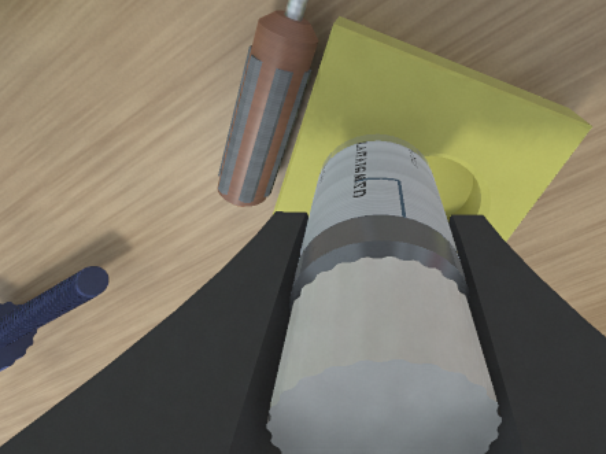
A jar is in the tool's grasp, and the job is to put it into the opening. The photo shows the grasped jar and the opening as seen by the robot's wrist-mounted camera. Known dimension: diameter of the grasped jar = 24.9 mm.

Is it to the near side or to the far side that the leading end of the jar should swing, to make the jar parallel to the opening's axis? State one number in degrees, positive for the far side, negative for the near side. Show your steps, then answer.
If it were straight, the jar would be seen about 34° from end-on
It's seen about 33° from end-on
Its rear end leans 34 - 33 = 1° to the near side, so its leading end points to the far side
Final answer: -1
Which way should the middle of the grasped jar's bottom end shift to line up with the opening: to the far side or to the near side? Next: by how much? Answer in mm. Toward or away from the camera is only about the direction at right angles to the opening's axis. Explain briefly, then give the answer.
Leading end at [375, 180], opening at [426, 207]
Gap along the axis ≈ 10.4 mm
Pushed straight in, it lands at [376, 157]
Its miss has a component of 54.3 px to the near side
Scale that way ≈ 3.21 px/mm
Offset = 54.3 / 3.21 = 16.9 mm
Final answer: 16.9 mm to the far side
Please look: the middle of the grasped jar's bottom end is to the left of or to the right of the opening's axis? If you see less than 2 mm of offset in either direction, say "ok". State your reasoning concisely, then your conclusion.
Leading end at [375, 180], opening at [426, 207]
Gap along the axis ≈ 10.4 mm
Pushed straight in, it lands at [376, 157]
Its miss has a component of 45.6 px left
Scale that way ≈ 3.86 px/mm
Offset = 45.6 / 3.86 = 11.8 mm
Final answer: Left
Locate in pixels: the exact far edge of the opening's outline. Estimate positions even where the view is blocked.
[429, 248]
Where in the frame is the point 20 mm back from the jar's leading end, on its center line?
[377, 244]
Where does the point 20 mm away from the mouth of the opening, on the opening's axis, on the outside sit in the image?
[437, 265]
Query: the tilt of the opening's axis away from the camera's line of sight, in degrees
39
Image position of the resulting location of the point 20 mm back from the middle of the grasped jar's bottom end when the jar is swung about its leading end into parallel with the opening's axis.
[373, 245]
